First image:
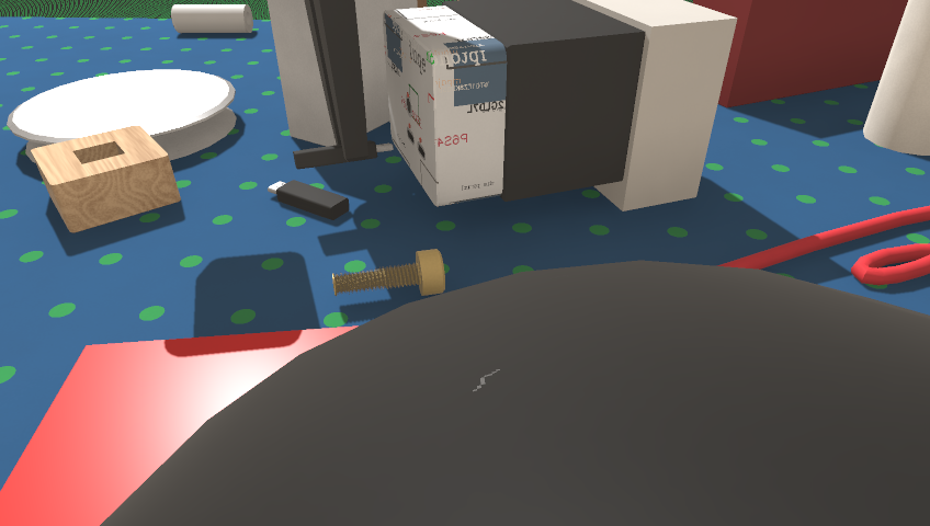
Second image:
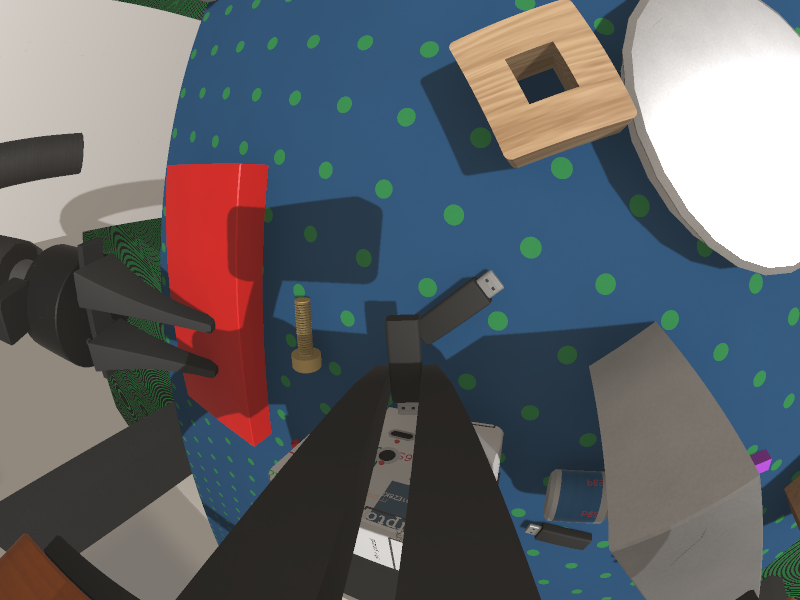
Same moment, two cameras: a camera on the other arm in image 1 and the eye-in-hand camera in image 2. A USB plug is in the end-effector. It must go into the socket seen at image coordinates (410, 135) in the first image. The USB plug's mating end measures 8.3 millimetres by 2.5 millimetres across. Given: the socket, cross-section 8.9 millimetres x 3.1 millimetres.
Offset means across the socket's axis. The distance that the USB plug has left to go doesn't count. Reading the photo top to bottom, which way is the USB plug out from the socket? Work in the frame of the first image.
Toward the bottom
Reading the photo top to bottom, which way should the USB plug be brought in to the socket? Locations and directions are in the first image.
Toward the top
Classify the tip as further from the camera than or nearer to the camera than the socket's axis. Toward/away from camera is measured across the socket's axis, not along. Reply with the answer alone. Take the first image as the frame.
Further
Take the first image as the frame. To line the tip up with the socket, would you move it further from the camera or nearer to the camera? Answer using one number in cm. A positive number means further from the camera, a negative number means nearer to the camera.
-0.32
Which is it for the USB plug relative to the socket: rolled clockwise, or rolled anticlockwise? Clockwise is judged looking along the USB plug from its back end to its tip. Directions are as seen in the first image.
Anticlockwise
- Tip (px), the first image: [391, 146]
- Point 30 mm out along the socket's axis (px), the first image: [336, 146]
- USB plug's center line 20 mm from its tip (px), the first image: [341, 153]
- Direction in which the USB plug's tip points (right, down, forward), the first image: [0.94, -0.19, 0.28]
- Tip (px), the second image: [409, 413]
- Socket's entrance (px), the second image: [401, 435]
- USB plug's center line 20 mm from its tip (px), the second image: [405, 367]
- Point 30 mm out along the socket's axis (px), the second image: [396, 365]
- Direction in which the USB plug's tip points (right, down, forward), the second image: [0.07, 0.96, 0.26]
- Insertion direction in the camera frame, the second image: [0.07, 0.96, 0.26]
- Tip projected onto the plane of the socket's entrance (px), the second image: [410, 429]
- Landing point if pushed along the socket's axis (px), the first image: [410, 143]
